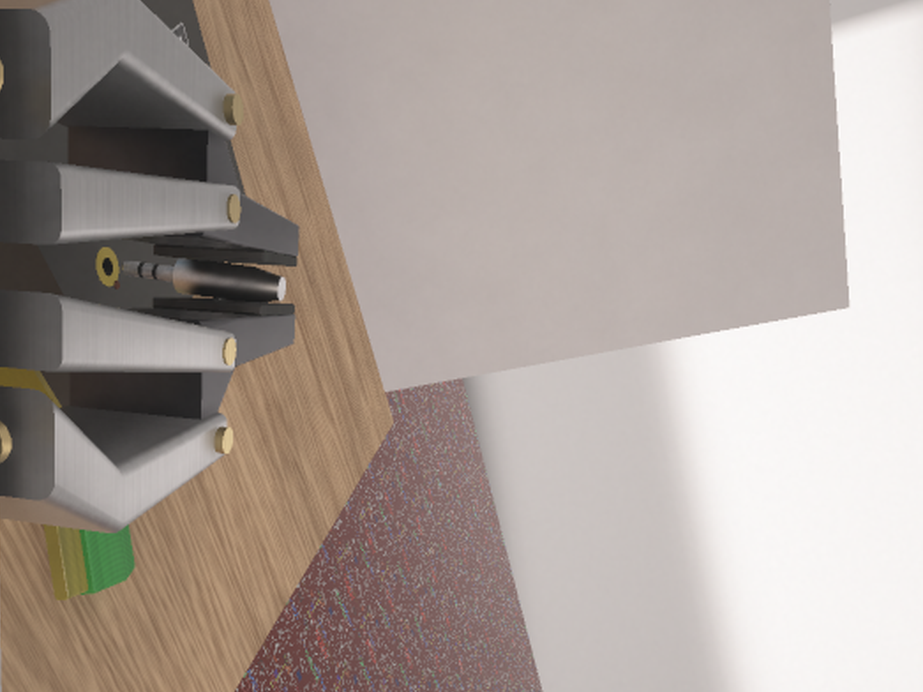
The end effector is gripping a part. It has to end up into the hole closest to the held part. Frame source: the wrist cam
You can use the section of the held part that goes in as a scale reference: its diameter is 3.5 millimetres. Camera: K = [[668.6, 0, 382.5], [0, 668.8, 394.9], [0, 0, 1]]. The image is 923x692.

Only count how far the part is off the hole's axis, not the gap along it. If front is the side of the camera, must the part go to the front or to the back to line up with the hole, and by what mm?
To the front, 2.0 mm.
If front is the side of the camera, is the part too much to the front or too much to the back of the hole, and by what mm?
Too much to the back, 2.0 mm.
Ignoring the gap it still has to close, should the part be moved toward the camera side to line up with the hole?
Yes
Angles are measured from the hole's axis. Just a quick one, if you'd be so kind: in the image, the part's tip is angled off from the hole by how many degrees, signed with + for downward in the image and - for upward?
-8°
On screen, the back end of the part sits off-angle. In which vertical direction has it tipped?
Down
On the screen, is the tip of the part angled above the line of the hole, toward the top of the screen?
Yes
